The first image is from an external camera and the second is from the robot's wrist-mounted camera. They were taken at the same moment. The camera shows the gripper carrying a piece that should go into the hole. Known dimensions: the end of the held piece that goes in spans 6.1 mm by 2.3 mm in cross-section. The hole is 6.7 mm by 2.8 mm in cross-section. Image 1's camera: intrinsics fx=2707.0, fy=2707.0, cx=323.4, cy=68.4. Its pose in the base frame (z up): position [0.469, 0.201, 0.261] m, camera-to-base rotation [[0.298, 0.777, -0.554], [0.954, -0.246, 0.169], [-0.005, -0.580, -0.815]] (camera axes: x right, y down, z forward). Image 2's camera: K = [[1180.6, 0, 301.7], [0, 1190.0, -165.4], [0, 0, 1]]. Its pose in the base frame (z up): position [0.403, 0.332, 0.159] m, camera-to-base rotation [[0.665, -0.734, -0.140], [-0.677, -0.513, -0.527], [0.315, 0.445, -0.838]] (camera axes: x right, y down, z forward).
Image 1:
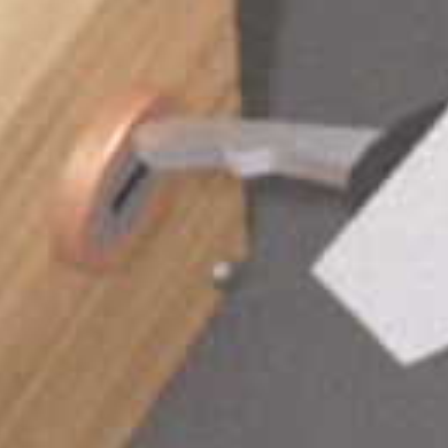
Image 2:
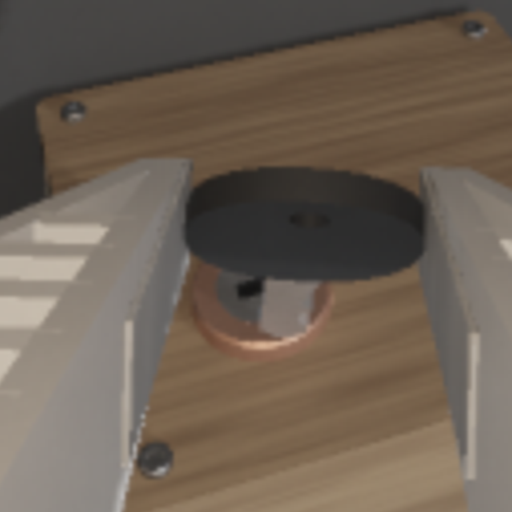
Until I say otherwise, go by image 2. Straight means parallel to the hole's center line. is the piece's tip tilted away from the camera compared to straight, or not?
yes
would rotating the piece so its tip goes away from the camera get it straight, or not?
no
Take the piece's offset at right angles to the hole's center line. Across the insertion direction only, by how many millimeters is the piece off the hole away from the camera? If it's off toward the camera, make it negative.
-8.3 mm
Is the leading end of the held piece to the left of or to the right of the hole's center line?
Right
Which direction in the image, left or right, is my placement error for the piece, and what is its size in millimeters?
Right, 2.8 mm
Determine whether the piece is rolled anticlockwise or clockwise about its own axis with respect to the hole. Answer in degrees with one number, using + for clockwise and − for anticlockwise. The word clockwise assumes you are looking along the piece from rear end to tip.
19.8
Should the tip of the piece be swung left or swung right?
It should be swung right.
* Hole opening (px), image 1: (131, 183)
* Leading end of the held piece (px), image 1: (141, 141)
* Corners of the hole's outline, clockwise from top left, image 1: (149, 148), (151, 165), (113, 219), (111, 202)
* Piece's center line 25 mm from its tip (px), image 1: (377, 160)
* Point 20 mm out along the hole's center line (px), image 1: (322, 273)
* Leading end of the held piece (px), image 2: (283, 327)
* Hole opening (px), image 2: (261, 285)
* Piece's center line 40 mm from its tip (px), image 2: (306, 217)
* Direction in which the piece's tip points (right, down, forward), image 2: [-0.07, 0.60, 0.80]
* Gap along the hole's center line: 1.9 mm
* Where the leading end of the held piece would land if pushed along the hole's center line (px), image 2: (283, 338)
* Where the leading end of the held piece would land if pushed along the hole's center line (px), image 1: (123, 132)
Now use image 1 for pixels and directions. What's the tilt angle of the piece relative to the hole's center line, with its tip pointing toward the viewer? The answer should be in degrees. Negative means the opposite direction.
-20.6
